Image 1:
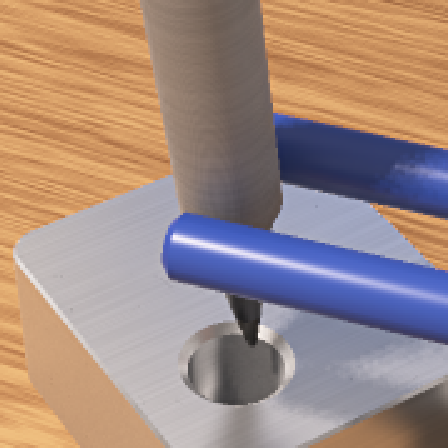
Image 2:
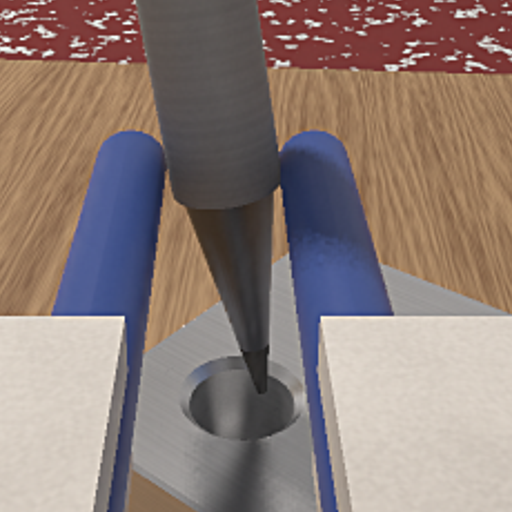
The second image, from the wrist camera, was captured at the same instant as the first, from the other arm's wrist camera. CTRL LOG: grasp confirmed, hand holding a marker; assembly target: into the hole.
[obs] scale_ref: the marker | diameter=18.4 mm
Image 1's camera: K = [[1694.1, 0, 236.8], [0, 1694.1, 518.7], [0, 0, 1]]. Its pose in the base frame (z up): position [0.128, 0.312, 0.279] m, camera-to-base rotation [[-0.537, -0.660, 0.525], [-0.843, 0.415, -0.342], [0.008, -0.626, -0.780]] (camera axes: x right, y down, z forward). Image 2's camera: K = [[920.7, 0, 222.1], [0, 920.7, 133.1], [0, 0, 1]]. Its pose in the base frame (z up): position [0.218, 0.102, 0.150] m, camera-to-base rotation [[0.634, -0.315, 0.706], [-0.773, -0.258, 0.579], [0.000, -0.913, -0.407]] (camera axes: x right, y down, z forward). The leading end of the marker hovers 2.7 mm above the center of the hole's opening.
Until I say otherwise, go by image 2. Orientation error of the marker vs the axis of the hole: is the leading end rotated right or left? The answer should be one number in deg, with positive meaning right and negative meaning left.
9.0
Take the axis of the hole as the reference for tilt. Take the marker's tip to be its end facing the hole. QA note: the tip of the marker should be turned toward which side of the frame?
Left
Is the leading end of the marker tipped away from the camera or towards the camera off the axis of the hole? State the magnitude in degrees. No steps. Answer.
3.3 degrees towards
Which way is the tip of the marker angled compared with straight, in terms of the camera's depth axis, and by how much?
Toward the camera, 3.3°
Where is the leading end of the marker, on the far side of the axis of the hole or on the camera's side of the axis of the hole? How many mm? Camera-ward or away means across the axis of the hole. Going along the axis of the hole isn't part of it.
1.9 mm to the camera's side
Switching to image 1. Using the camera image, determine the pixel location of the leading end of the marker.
(252, 343)
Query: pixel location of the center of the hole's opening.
(236, 362)
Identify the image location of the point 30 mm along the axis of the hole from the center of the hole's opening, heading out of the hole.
(237, 248)
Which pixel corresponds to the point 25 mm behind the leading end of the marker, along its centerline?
(239, 261)
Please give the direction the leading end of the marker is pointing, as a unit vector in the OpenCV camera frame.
[0.10, 0.52, 0.85]
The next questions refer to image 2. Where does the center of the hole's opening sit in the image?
(242, 395)
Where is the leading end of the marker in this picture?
(262, 391)
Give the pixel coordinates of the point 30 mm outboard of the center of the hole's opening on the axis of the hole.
(243, 255)
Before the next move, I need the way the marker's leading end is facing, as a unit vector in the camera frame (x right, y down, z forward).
[0.15, 0.93, 0.34]
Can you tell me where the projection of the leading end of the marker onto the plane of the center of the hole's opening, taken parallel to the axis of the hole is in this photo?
(261, 402)
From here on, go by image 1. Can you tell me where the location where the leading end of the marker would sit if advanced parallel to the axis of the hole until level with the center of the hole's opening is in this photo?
(252, 352)
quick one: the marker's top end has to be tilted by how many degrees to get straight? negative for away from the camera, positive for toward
-7.5°
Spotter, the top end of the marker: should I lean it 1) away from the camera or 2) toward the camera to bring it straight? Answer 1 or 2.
1
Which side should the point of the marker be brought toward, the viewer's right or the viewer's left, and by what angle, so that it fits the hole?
The viewer's left, 6.1°
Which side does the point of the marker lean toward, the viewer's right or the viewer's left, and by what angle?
The viewer's right, 6.1°
